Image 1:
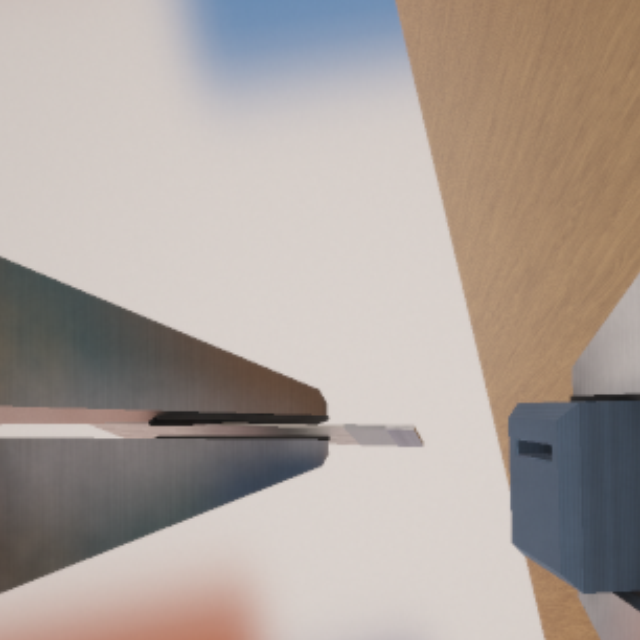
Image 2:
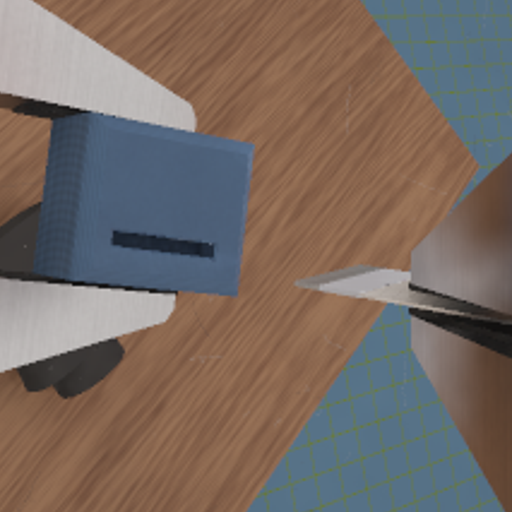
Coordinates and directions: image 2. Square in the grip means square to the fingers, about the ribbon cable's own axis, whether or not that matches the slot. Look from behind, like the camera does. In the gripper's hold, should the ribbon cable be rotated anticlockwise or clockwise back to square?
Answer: It should be rotated clockwise by 6 degrees.

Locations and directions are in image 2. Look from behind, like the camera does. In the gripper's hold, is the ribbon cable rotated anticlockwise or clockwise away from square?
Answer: It's rotated anticlockwise by 6 degrees.

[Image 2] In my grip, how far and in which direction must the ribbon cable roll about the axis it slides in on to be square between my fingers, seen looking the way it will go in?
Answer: 6° clockwise

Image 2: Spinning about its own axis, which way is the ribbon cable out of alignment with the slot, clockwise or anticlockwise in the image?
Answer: It's out anticlockwise.

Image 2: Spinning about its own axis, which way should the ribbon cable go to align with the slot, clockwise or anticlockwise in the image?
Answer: It should go clockwise.

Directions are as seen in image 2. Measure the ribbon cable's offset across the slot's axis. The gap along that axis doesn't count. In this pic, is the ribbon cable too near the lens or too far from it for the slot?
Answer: Too far

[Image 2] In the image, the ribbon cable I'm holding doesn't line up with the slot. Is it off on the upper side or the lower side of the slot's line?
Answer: lower

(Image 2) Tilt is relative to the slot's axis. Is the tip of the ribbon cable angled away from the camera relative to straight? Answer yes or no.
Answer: no

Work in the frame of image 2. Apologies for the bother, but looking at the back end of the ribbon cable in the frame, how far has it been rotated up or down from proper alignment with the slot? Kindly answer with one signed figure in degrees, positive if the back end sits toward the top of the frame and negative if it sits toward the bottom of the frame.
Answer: -3°

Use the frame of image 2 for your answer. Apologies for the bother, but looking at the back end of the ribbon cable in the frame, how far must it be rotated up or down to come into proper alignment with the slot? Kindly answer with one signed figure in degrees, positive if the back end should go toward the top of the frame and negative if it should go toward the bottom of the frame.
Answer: +3°
